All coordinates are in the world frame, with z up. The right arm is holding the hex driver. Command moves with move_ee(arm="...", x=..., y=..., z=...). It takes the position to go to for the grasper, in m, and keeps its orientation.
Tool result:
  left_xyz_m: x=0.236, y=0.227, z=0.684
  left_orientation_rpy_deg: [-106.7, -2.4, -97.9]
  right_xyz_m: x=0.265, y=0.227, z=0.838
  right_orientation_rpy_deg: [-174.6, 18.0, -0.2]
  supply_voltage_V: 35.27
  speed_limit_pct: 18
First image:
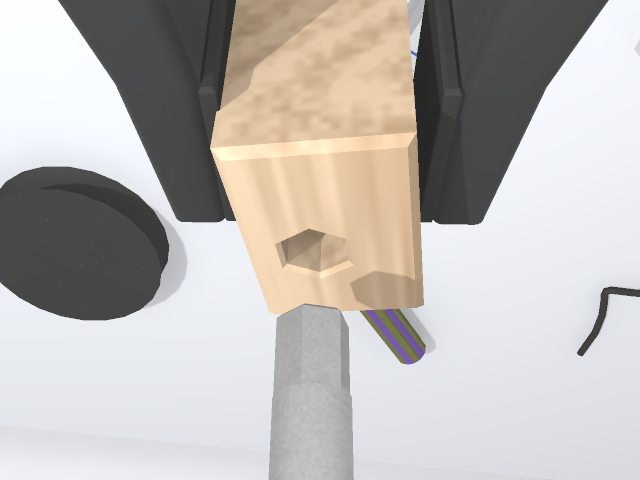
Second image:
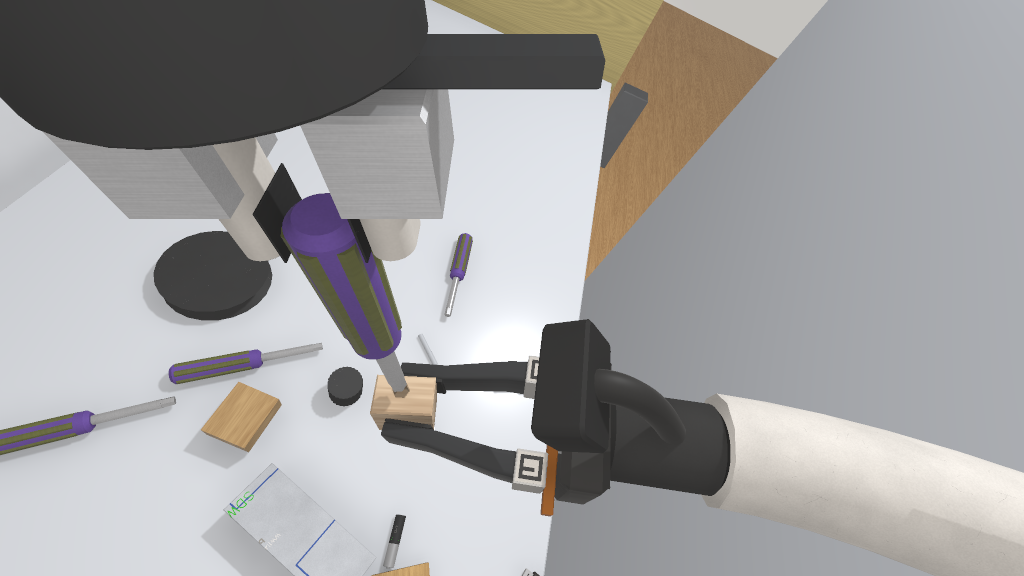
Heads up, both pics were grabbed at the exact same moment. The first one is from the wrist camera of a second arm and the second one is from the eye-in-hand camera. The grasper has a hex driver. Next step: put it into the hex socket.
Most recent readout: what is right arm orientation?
[-174.6, 18.0, -0.2]
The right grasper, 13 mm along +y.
move_ee(arm="right", x=0.265, y=0.240, z=0.838)
